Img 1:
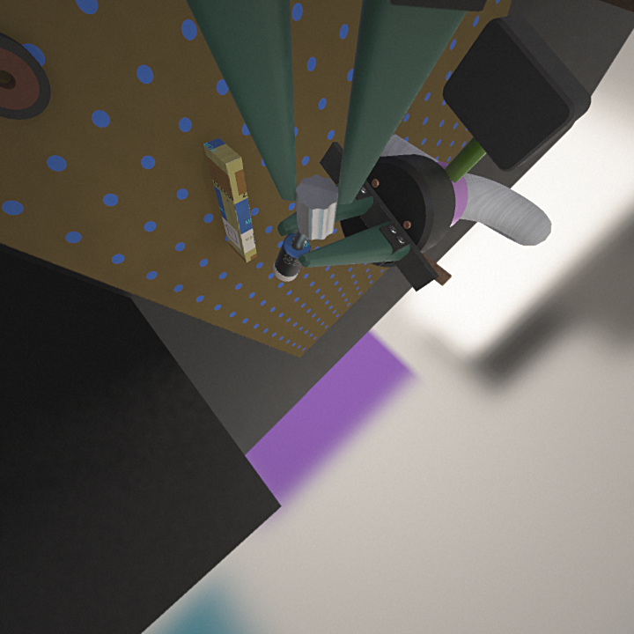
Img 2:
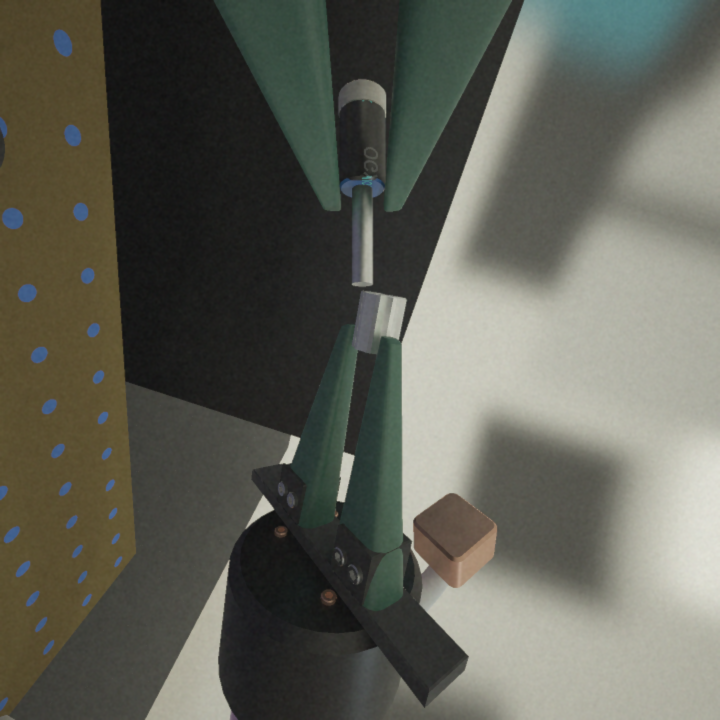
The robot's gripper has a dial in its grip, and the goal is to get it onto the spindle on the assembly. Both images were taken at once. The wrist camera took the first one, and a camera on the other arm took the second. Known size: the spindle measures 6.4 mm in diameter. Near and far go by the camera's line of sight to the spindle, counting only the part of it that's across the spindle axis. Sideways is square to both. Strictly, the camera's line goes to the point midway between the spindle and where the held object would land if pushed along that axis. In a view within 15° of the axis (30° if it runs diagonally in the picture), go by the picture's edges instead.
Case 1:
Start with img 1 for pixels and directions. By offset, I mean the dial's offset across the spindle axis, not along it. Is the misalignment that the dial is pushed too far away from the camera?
No
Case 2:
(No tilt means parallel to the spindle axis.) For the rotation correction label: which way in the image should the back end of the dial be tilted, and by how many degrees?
Right, 15°
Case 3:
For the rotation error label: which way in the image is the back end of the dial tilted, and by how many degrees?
Left, 15°
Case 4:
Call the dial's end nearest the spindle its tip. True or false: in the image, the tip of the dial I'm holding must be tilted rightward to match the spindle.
False
